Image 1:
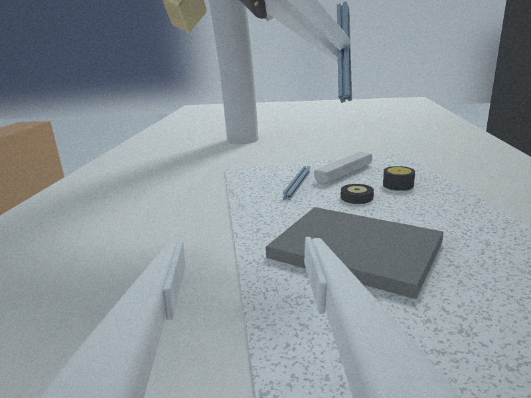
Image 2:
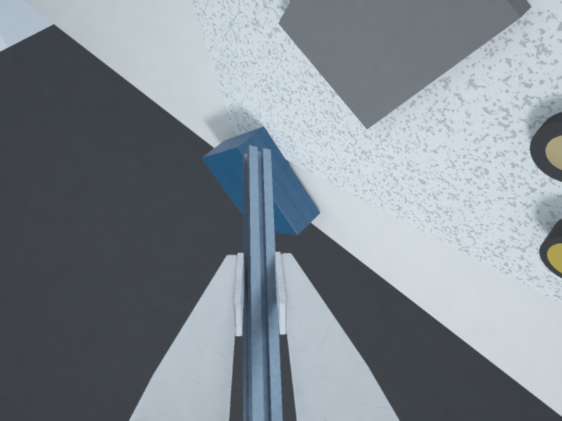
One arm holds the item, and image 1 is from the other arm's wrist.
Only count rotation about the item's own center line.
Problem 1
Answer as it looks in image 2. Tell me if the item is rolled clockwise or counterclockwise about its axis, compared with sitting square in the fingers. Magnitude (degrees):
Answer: 19° clockwise
